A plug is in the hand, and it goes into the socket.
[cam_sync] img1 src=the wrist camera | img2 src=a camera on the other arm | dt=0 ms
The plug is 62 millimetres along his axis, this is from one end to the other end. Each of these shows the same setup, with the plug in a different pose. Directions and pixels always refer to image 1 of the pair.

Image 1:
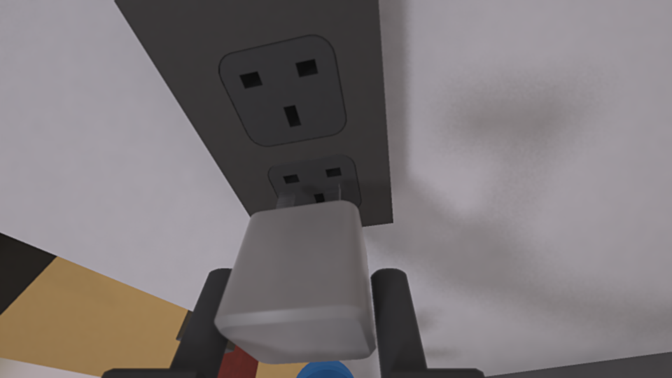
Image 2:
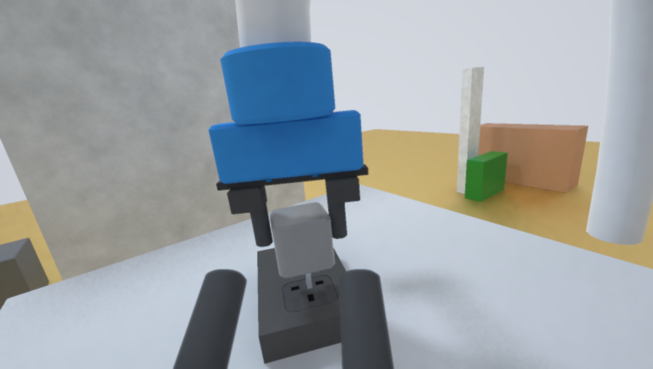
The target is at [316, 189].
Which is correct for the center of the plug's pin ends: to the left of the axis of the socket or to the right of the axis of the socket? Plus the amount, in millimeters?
0 mm
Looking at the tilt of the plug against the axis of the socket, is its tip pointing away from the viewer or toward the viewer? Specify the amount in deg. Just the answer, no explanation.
0°
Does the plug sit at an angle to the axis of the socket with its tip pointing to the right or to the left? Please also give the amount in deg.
0°
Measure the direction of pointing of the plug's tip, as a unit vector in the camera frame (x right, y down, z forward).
[0.00, -0.67, 0.74]
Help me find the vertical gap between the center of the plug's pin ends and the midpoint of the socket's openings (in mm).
11

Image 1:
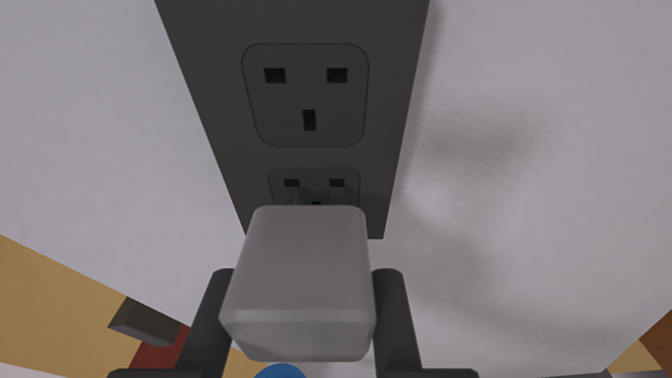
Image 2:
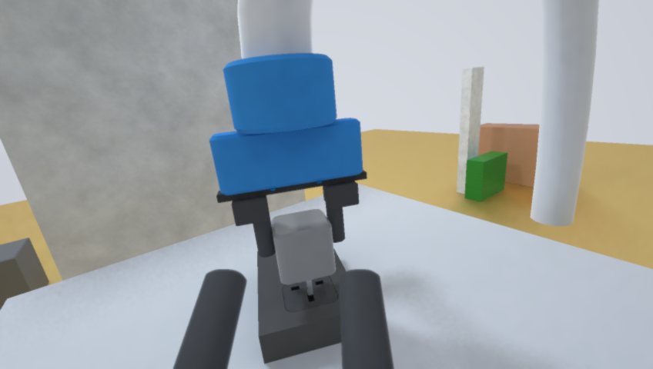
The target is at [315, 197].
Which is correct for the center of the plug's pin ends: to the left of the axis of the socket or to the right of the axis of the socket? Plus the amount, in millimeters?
0 mm
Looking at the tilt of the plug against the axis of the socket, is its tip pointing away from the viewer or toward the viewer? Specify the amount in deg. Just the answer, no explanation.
0°
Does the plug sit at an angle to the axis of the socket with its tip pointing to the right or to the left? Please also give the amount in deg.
0°
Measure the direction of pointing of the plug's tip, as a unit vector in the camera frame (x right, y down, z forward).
[0.00, -0.67, 0.74]
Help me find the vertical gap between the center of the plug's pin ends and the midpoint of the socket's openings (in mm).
5

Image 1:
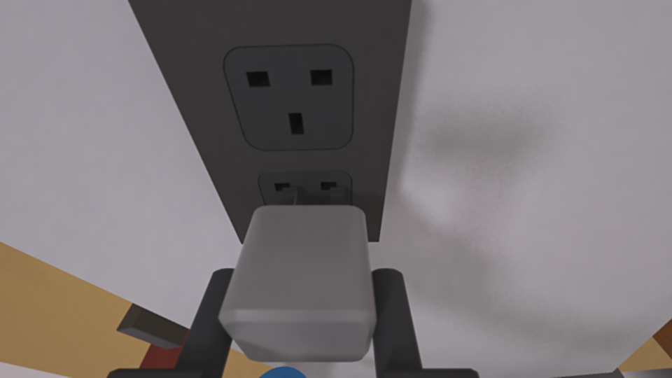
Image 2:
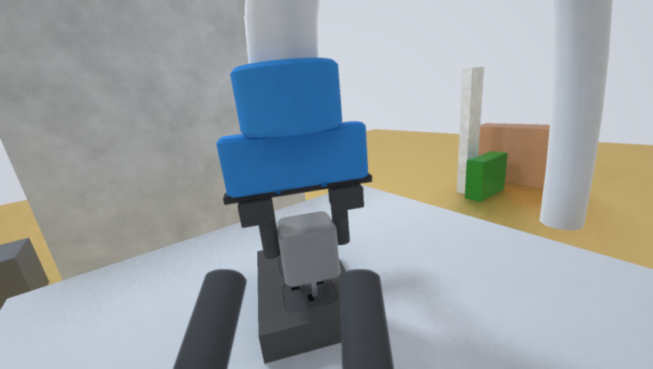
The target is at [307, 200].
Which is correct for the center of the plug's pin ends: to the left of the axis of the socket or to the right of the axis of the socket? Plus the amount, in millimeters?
4 mm right
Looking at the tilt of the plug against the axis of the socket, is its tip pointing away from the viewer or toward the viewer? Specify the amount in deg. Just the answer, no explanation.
0°
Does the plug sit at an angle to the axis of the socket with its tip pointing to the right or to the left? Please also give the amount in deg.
0°
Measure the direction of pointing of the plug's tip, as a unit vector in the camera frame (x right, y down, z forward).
[0.00, -0.67, 0.74]
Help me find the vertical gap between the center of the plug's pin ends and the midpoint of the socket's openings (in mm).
3

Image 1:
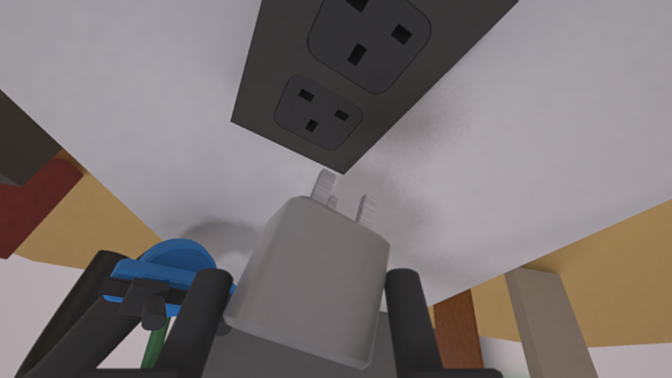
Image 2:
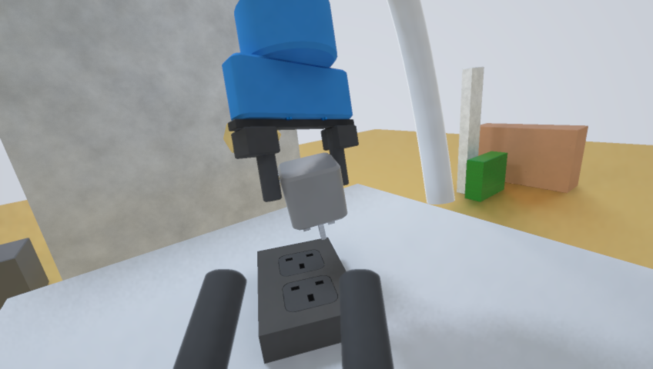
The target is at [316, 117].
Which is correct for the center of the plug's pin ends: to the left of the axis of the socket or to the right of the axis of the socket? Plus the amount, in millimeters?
19 mm right
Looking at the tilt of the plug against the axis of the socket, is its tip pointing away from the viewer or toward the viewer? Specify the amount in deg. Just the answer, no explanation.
4° toward
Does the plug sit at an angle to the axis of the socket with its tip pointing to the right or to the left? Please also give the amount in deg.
8° right
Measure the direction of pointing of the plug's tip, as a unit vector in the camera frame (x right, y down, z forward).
[0.27, -0.81, 0.52]
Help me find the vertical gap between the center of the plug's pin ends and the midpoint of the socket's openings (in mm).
50

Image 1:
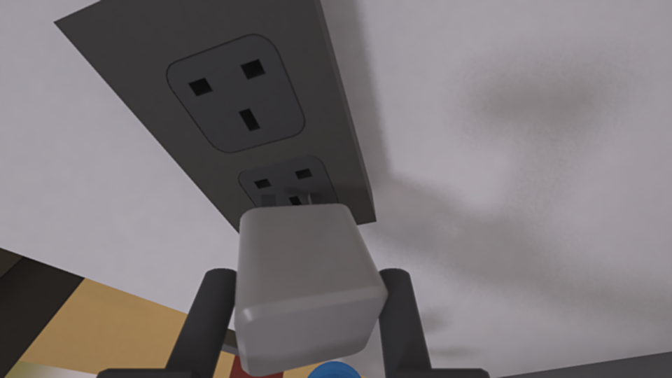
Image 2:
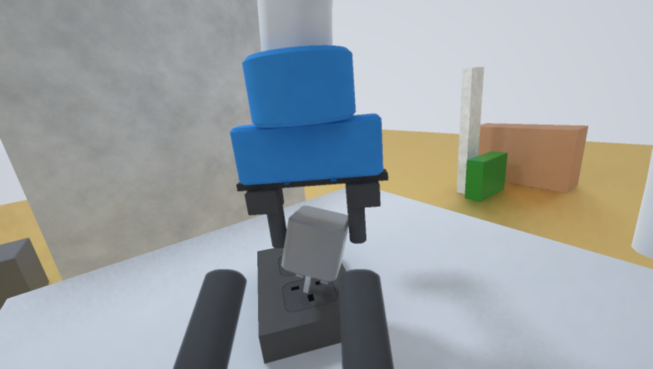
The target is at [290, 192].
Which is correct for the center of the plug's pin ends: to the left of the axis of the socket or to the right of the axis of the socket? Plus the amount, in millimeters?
2 mm right
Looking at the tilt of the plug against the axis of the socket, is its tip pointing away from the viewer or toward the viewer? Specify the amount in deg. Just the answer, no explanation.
9° away
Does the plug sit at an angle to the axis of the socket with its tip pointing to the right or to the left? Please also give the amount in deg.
13° left
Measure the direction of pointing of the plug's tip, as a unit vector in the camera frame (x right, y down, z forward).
[-0.26, -0.58, 0.77]
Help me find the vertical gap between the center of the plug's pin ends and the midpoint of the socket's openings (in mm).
10

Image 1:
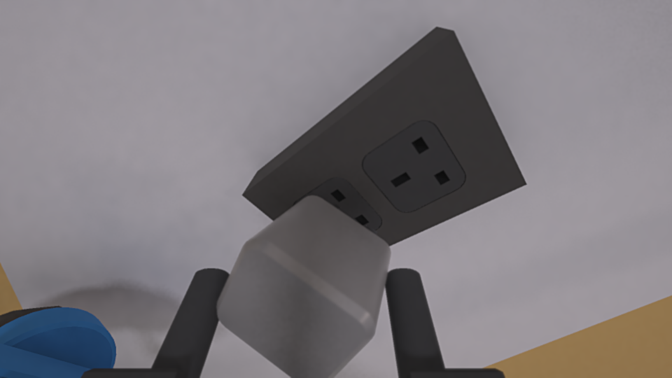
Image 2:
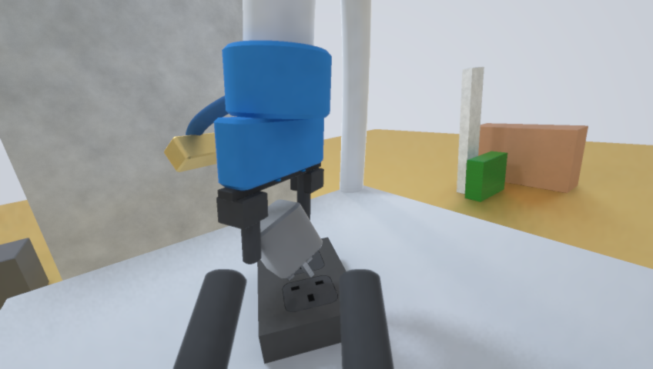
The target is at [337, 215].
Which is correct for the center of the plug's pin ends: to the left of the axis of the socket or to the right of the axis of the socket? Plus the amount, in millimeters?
4 mm right
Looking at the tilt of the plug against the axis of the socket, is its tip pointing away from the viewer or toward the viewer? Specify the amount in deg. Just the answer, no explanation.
17° away
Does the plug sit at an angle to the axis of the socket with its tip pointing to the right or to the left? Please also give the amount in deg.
14° right
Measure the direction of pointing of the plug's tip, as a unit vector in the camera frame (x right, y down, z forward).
[0.30, -0.30, 0.91]
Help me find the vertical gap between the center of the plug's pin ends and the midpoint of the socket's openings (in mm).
16
